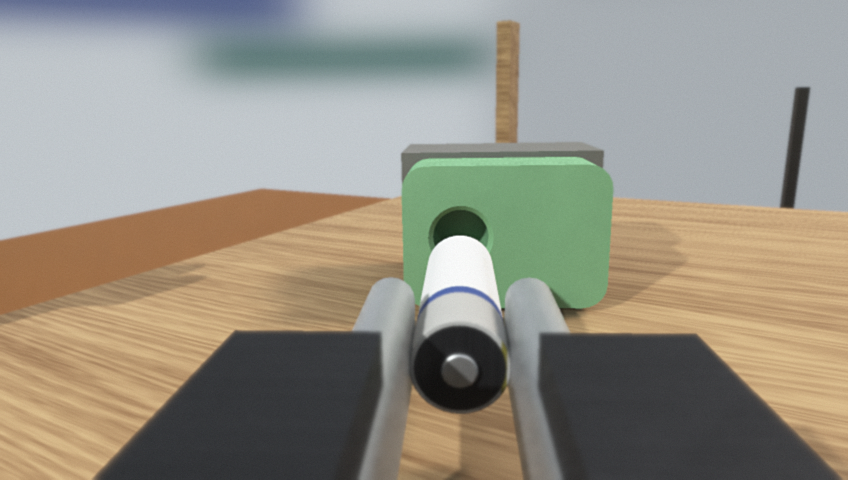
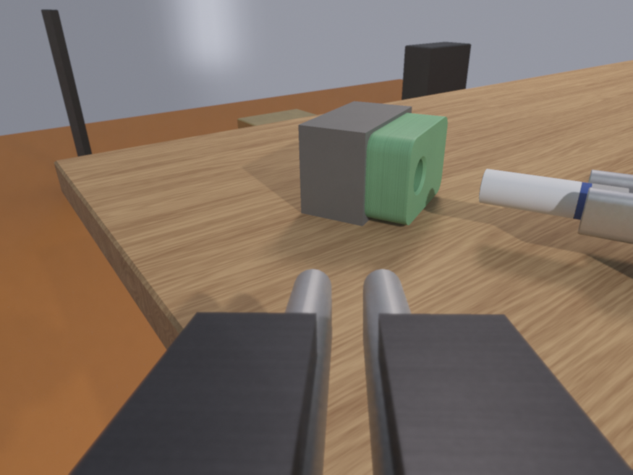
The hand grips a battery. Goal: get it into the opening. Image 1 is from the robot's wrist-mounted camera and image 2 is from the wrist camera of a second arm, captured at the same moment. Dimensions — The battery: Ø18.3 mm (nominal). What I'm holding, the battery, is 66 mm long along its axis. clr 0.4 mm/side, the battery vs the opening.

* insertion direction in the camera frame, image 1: [0.06, -0.24, 0.97]
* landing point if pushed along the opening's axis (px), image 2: [420, 176]
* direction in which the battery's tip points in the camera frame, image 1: [0.07, -0.24, 0.97]
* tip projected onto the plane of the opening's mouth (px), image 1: [459, 238]
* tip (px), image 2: [482, 185]
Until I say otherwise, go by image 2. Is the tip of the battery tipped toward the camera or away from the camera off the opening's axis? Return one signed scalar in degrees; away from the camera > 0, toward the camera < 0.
0
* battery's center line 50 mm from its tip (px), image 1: [459, 335]
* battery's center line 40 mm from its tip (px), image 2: [565, 198]
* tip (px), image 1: [460, 266]
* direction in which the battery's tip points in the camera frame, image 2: [-0.87, -0.21, 0.44]
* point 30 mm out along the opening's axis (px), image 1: [461, 262]
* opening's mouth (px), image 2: [420, 175]
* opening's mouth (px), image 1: [460, 238]
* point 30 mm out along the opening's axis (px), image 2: [474, 184]
